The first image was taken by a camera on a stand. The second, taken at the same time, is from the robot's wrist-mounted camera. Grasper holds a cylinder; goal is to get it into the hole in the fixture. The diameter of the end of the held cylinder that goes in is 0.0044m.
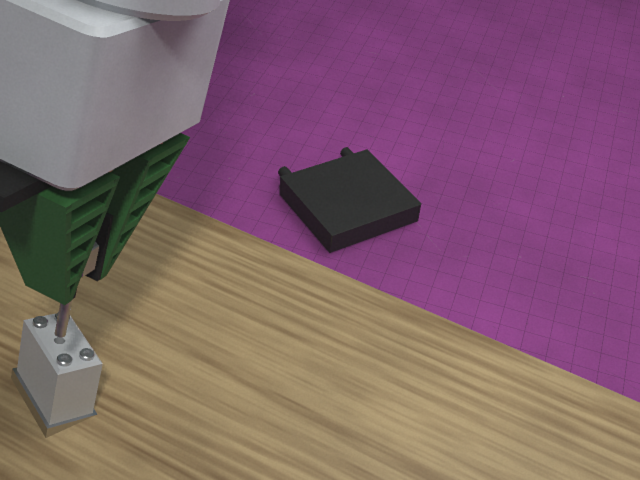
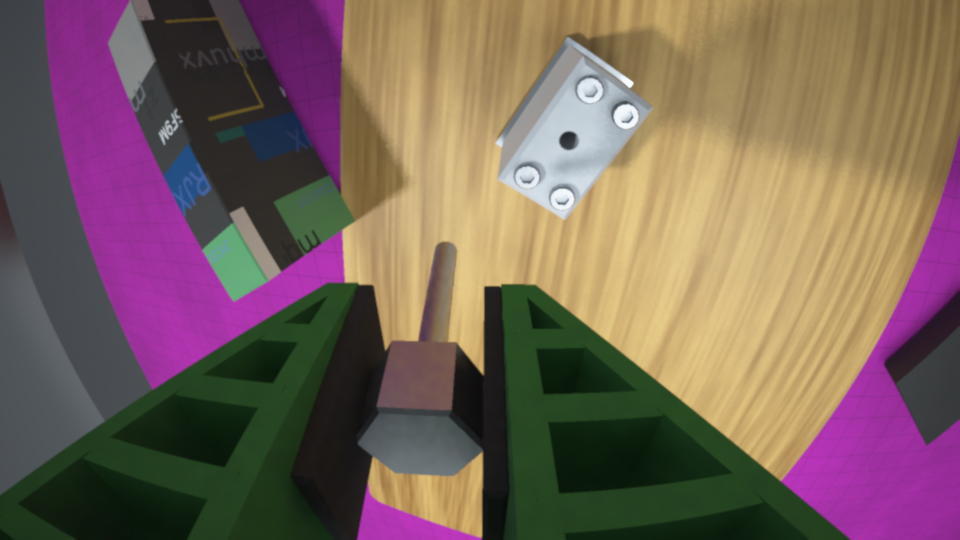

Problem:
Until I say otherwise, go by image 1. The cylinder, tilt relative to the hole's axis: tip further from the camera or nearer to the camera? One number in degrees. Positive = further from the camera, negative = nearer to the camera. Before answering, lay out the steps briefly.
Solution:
If it were straight, the cylinder would be seen about 49° from end-on
It's seen about 53° from end-on
Its back end leans 53 - 49 = 4° further from the camera, so its tip points nearer to the camera
Answer: -4

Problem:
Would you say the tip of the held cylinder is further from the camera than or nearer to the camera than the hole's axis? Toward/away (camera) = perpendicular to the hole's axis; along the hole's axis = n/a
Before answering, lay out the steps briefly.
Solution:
Image 1: tip at (60, 334), hole at (59, 340)
Image 2: tip at (445, 251), hole at (569, 140)
Let g be the gap along the axis, d the offset away from image 1's camera, and s the offset to the right in image 1
s ≈ -0.1 mm
In image 1 it looks 2.5 mm out along the axis: 0.75 g + 0.66 d = 2.5
In image 2 it looks -28.3 mm across the axis (right is positive): 0.99 d + 0.14 s = -28.3
Solving: g = 28.5 mm, d = -28.6 mm
Answer: nearer
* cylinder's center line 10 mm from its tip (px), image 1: (64, 313)
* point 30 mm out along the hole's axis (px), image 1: (68, 287)
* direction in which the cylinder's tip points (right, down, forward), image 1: [-0.28, 0.84, 0.47]
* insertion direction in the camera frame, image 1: [-0.27, 0.80, 0.54]
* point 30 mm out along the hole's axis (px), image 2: (585, 193)
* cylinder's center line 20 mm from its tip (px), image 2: (436, 318)
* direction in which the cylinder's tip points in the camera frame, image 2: [0.01, -0.55, 0.83]
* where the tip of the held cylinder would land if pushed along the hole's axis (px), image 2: (463, 189)
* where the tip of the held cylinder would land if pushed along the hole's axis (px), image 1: (51, 386)

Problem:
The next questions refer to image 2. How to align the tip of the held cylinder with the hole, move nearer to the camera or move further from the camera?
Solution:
nearer
